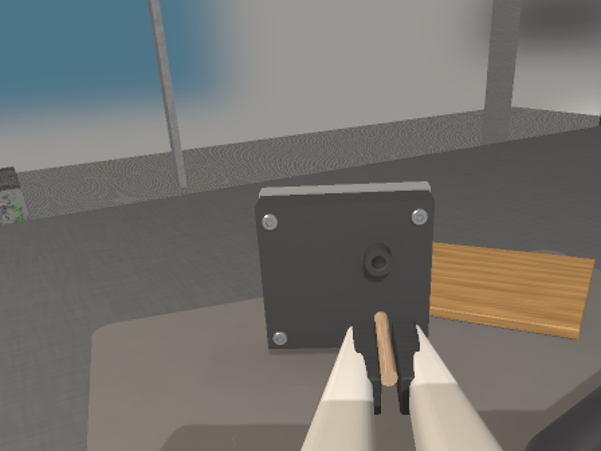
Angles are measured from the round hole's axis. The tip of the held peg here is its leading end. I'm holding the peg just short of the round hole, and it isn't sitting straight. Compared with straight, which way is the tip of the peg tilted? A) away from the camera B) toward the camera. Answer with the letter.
A
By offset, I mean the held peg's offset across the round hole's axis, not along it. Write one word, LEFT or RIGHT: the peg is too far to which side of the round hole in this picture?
LEFT
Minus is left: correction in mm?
1.8 mm
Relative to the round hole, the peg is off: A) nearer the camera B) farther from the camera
B
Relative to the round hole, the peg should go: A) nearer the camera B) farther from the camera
A
